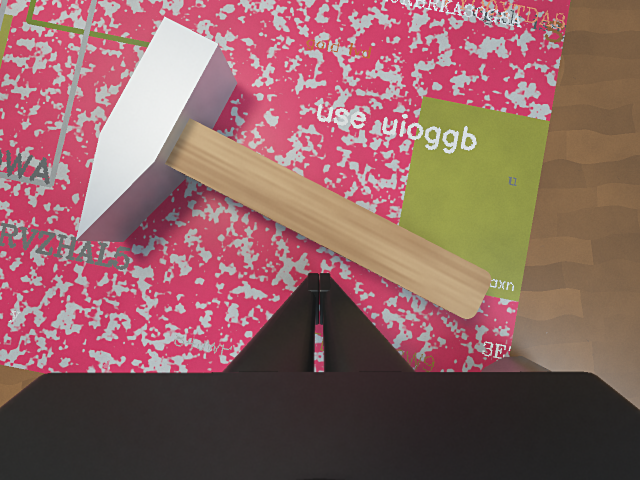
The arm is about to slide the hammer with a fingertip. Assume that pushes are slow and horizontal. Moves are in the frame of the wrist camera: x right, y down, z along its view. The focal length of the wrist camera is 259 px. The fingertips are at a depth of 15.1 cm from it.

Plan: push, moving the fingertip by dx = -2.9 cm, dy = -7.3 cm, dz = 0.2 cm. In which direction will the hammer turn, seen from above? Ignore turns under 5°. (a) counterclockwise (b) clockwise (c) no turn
a
